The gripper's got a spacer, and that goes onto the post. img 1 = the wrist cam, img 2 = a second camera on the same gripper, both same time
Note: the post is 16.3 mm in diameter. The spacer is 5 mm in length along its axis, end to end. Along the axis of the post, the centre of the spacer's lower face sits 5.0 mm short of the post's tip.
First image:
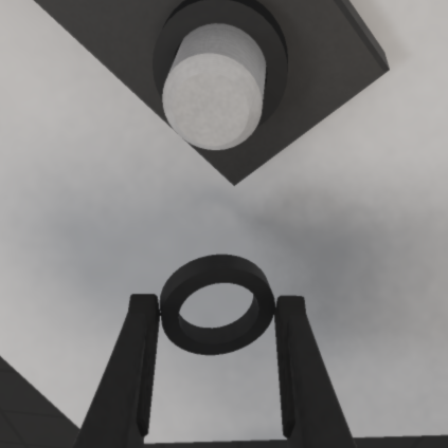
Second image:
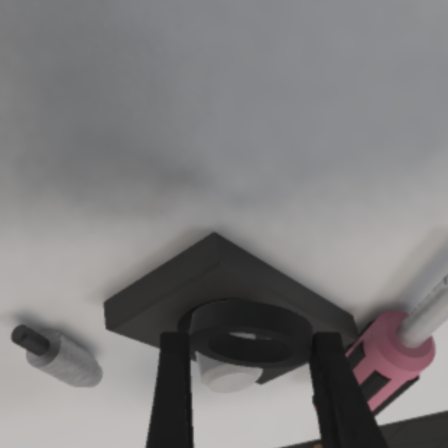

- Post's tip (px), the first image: [210, 111]
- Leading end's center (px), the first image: [215, 299]
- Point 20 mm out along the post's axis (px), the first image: [192, 185]
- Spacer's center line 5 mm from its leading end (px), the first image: [219, 314]
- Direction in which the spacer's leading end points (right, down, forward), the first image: [-0.17, -0.63, 0.76]
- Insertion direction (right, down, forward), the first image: [0.10, -0.75, 0.66]
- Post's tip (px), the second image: [232, 383]
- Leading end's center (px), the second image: [252, 324]
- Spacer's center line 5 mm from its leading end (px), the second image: [249, 347]
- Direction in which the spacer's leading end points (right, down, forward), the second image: [0.12, -0.93, 0.35]
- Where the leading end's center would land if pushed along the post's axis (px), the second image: [248, 302]
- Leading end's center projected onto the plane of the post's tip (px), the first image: [217, 282]
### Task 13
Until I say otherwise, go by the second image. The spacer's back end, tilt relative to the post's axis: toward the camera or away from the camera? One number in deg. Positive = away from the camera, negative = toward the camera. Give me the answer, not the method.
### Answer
6
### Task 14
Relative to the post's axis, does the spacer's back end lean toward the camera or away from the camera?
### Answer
Away
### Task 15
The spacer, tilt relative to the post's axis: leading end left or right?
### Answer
Right
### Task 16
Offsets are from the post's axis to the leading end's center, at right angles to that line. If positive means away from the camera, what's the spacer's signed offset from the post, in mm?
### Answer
-39.7 mm
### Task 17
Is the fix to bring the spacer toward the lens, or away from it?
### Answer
Away from the lens, 39.7 mm.
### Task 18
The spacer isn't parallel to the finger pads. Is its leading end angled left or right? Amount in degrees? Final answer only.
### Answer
Right, 10°
